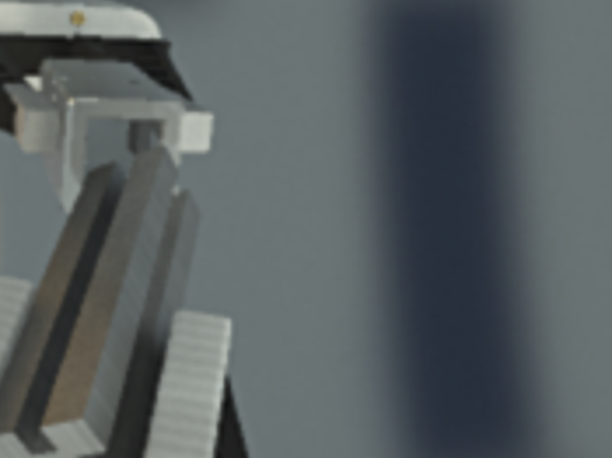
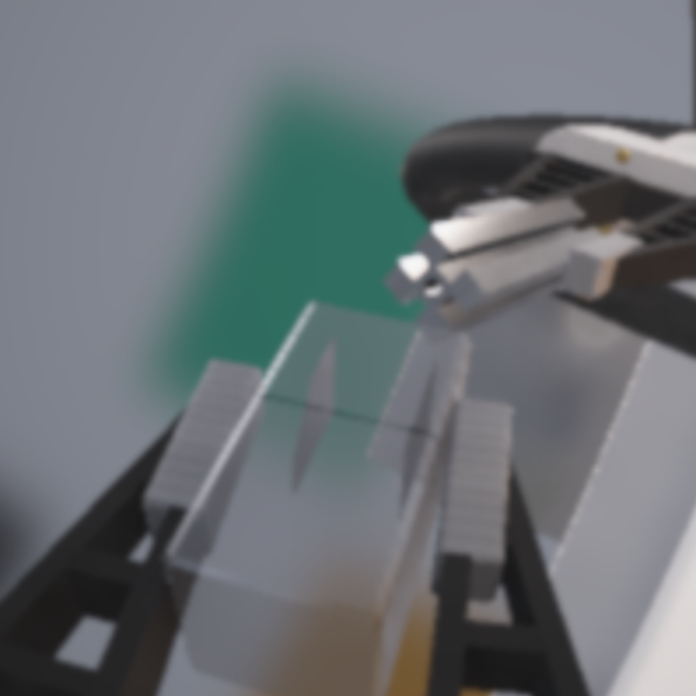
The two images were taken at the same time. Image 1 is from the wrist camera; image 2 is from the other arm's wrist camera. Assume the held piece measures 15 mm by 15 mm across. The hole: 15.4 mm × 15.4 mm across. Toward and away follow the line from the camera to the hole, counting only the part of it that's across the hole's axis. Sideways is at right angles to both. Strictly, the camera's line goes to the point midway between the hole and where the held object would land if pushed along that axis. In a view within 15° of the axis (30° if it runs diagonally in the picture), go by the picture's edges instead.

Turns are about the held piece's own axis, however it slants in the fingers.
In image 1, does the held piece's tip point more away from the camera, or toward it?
Away
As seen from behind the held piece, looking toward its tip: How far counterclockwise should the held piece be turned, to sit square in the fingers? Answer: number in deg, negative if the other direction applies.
-31
